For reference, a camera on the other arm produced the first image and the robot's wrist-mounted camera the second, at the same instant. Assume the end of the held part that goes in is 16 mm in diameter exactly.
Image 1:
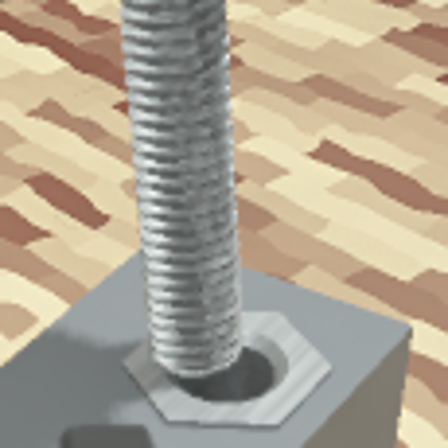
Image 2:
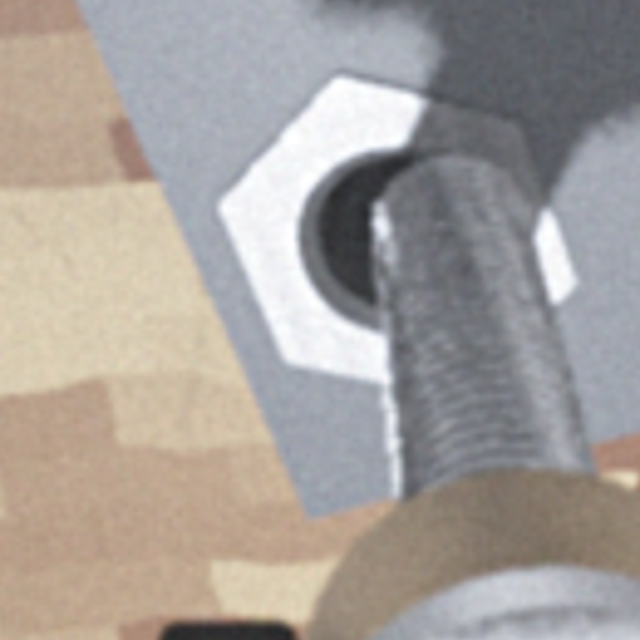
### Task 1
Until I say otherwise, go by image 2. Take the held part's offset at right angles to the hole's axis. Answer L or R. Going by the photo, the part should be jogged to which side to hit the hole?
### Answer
L

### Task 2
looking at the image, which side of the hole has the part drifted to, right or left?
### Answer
right

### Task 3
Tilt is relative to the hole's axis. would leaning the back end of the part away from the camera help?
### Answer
yes

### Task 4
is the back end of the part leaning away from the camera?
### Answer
no

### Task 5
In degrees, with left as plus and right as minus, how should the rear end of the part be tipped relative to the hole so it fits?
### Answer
+4°

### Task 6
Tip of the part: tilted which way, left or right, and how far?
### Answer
4° to the left

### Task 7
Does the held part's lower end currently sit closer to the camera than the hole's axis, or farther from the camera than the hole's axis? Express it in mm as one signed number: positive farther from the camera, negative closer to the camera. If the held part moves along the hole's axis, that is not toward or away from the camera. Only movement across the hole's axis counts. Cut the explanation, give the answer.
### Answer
-2.5

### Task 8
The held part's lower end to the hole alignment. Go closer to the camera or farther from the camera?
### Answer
farther

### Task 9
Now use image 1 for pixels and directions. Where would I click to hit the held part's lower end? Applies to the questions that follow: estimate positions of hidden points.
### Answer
(196, 351)

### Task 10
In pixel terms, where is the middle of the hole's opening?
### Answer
(225, 364)

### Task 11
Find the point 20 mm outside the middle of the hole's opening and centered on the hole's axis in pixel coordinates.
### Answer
(230, 266)

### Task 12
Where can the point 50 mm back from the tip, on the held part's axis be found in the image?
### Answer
(177, 78)

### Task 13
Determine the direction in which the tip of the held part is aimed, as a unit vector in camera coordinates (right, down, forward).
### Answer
[0.17, 0.76, 0.63]

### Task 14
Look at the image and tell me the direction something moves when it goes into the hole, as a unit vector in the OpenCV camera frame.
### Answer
[0.10, 0.73, 0.67]

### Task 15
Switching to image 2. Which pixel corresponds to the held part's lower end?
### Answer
(453, 229)

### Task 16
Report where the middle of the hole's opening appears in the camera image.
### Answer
(401, 244)

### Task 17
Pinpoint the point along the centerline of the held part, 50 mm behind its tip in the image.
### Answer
(494, 467)

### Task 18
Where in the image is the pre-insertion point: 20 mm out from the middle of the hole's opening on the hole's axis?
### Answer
(394, 336)

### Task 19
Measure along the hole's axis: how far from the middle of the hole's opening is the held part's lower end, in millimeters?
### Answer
0.8 mm

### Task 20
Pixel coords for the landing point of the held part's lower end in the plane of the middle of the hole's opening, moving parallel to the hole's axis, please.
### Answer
(453, 226)

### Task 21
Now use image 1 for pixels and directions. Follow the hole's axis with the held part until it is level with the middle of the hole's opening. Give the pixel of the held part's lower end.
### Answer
(196, 354)

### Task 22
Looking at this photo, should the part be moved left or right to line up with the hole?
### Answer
It should be moved right.

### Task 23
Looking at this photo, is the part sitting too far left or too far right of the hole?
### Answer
It's sitting too far left.

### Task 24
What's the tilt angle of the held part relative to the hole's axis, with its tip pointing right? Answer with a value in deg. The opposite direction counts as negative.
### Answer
+4
